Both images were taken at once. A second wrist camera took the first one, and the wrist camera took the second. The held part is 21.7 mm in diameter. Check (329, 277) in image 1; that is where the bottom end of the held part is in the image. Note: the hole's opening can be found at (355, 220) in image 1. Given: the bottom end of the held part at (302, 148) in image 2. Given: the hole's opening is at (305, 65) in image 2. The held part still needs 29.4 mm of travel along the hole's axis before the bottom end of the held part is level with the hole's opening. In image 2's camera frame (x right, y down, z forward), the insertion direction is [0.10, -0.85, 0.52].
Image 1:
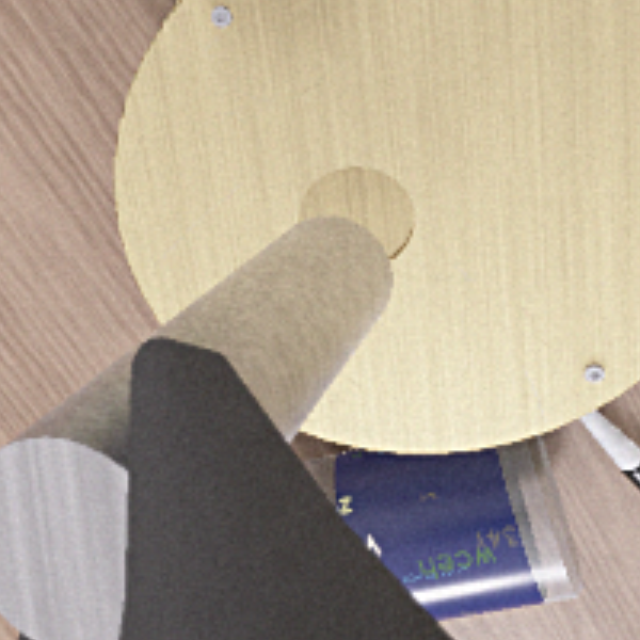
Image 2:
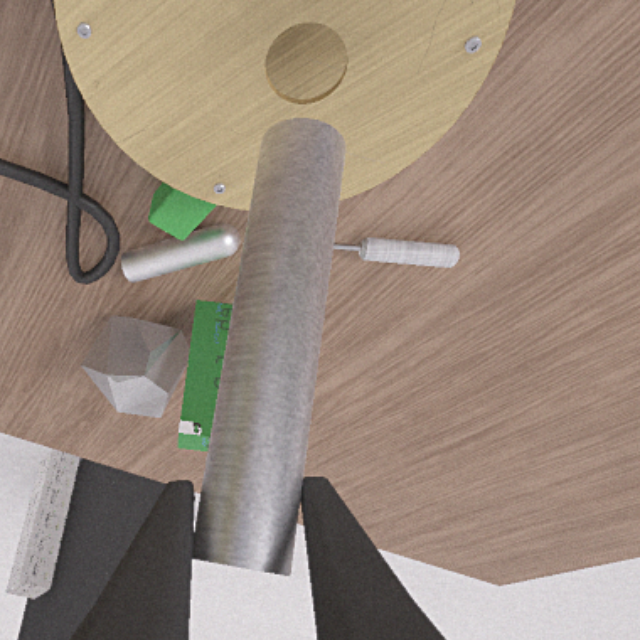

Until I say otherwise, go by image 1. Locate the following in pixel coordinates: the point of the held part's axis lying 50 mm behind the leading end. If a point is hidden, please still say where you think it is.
(243, 365)
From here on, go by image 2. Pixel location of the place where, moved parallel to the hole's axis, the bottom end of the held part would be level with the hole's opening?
(304, 82)
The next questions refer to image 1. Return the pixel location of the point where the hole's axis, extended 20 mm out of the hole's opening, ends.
(354, 265)
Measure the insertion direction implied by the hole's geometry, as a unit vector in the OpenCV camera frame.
[0.21, -0.43, 0.88]
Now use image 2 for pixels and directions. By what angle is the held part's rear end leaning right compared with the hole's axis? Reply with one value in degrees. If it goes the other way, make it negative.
-6
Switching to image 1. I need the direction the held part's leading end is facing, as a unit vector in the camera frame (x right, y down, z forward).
[0.42, -0.22, 0.88]
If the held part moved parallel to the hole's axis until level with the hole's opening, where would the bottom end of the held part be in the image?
(333, 209)
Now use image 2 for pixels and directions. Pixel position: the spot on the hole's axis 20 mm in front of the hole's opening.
(305, 108)
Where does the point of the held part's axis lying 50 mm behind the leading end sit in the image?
(275, 328)
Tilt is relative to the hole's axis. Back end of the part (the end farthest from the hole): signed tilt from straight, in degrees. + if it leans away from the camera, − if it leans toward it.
16°
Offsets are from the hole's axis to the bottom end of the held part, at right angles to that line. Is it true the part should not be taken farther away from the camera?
Yes
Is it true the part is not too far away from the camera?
No
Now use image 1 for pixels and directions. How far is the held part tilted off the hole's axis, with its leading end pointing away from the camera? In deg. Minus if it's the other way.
12
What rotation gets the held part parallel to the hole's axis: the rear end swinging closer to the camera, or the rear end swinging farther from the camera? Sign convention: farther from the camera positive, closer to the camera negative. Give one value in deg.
12
